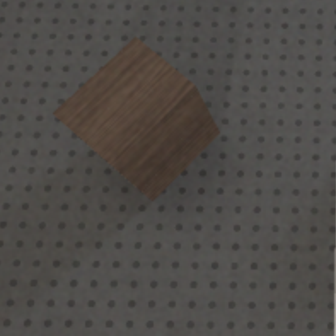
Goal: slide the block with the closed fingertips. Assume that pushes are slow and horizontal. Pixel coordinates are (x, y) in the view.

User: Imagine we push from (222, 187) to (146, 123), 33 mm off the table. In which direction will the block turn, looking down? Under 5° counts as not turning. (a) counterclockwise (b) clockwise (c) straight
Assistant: c
